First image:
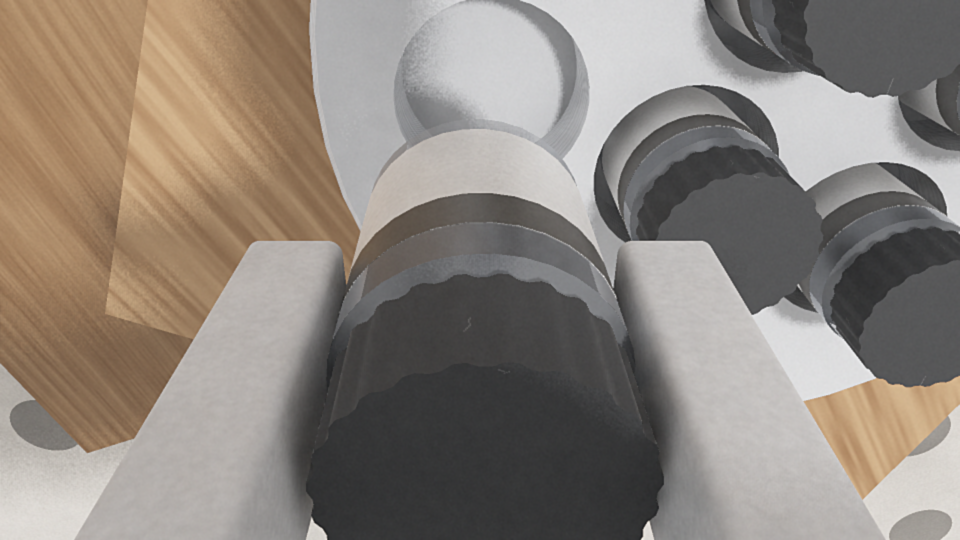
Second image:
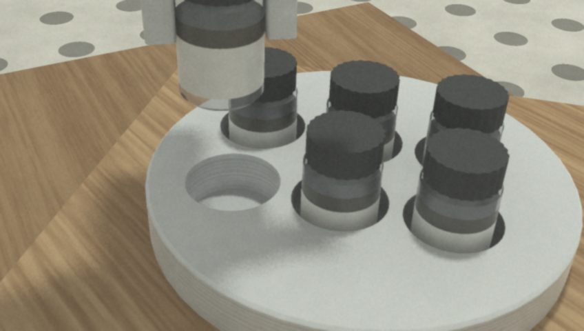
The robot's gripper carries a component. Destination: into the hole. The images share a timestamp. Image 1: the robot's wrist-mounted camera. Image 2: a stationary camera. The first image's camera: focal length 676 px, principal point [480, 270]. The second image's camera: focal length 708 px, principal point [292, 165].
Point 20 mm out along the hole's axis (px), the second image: [231, 139]
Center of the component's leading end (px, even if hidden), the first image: [475, 215]
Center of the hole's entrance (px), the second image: [232, 180]
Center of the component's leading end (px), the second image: [221, 92]
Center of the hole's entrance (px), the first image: [491, 100]
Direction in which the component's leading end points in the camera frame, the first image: [-0.02, -0.52, 0.85]
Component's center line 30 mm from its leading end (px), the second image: [220, 15]
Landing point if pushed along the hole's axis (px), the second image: [224, 186]
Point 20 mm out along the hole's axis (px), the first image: [494, 135]
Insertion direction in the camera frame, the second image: [-0.03, 0.82, 0.58]
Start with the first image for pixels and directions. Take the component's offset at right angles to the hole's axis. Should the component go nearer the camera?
Yes
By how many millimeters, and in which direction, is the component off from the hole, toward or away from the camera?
3.5 mm away from the camera
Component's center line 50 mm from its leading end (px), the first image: [485, 484]
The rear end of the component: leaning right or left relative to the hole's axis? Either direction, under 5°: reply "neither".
neither
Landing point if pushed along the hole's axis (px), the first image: [474, 118]
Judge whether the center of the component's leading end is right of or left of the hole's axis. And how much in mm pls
Left, 3.7 mm
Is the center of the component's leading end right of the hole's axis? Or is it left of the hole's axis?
Left
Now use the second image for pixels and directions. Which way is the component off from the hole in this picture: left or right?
left
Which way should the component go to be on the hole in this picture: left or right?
right
